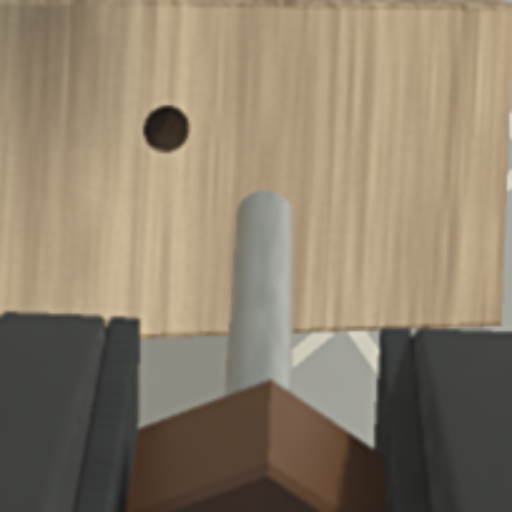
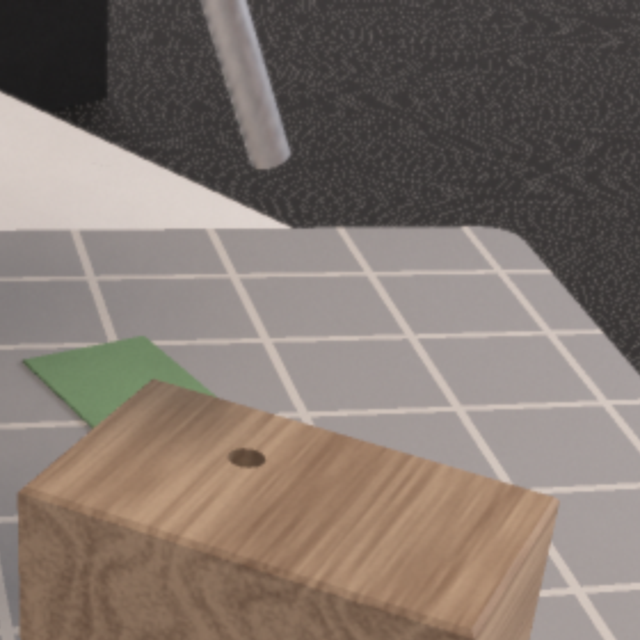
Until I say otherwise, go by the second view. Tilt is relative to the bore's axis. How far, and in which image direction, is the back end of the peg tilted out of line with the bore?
20° to the left
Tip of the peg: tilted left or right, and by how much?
Right by 20°
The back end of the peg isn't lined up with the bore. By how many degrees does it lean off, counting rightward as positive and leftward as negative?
-20°
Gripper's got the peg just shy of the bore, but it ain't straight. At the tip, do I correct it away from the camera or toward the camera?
Toward
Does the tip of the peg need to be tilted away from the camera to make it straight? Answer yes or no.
no
